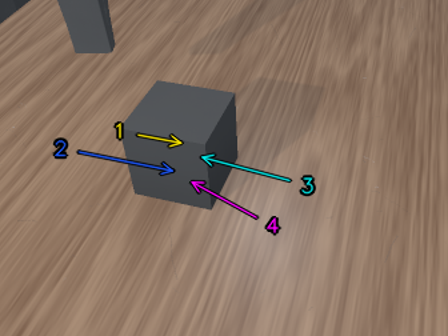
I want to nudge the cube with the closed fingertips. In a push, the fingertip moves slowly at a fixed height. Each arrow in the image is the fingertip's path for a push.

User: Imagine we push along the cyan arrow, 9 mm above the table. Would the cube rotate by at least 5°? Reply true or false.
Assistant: true
